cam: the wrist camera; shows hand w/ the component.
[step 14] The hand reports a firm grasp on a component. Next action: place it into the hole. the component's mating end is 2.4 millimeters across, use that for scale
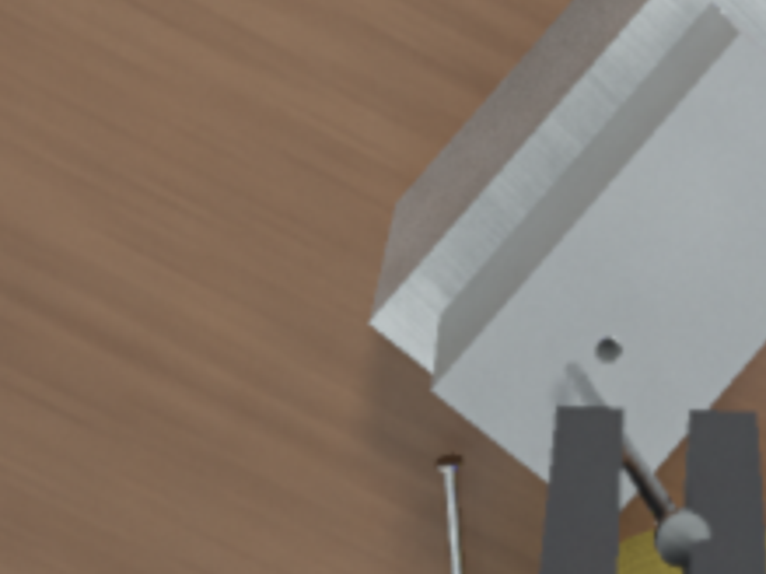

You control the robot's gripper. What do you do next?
Tilt the component's tail end 9° to the left and 3° further from the camera, pivoting on its tip. Shift the component 5 mm to the right and 2 mm further from the camera. Then slide it straight in.

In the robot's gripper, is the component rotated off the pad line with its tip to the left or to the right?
Left
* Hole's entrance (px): (608, 350)
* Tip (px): (567, 362)
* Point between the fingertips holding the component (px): (653, 462)
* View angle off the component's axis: 20°
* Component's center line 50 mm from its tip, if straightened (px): (591, 559)
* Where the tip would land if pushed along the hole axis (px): (565, 346)
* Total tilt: 10°
